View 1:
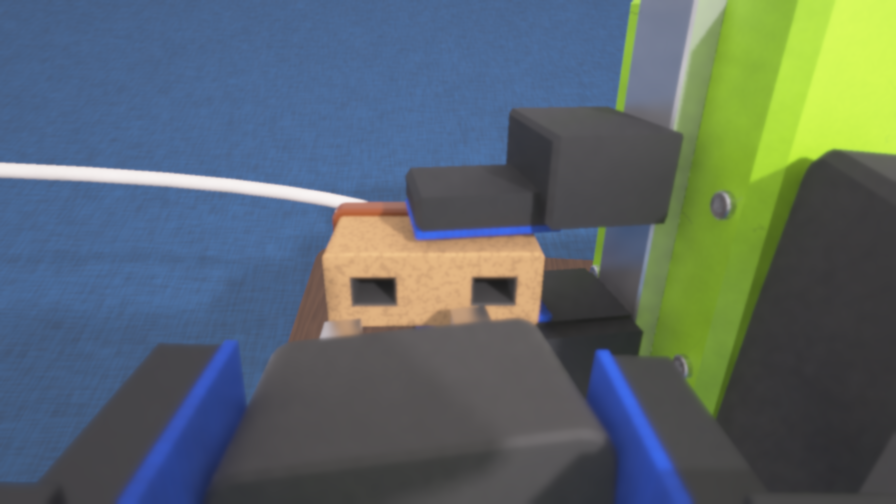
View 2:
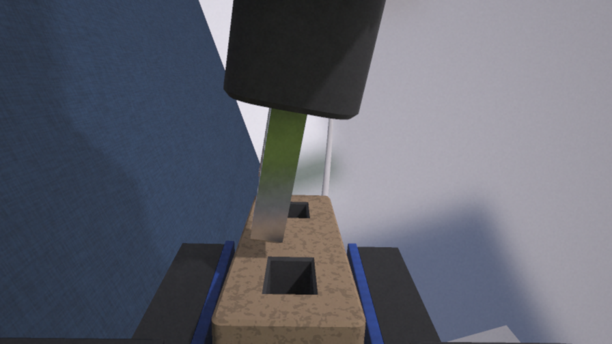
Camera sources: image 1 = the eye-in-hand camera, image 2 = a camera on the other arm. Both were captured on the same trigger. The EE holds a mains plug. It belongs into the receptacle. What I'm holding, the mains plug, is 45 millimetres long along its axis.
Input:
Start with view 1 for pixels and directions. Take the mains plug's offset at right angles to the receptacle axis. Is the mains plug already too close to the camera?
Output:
No

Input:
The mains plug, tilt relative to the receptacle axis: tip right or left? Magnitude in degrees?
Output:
left, 4°

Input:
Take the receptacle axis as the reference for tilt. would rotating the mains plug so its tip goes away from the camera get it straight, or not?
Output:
no

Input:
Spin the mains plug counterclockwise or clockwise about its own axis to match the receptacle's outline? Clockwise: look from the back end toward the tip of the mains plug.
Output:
clockwise

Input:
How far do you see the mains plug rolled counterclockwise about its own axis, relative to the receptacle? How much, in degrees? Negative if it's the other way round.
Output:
4

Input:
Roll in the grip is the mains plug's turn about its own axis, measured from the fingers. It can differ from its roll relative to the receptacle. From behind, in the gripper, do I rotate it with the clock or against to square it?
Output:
with

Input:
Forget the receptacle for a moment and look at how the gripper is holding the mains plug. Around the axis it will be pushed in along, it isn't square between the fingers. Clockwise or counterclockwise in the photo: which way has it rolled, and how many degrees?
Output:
counterclockwise, 7 degrees
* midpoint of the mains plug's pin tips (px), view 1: (406, 322)
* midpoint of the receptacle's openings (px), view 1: (434, 291)
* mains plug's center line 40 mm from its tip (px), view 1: (418, 481)
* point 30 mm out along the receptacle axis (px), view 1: (435, 405)
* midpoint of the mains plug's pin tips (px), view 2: (268, 197)
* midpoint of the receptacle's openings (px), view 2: (291, 235)
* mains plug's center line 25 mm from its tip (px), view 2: (295, 35)
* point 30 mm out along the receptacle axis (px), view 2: (297, 22)
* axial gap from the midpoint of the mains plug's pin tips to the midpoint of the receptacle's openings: 4.2 mm
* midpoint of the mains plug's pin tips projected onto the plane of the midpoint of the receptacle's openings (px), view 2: (267, 221)
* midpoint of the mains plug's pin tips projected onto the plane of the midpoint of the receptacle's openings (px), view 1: (407, 310)
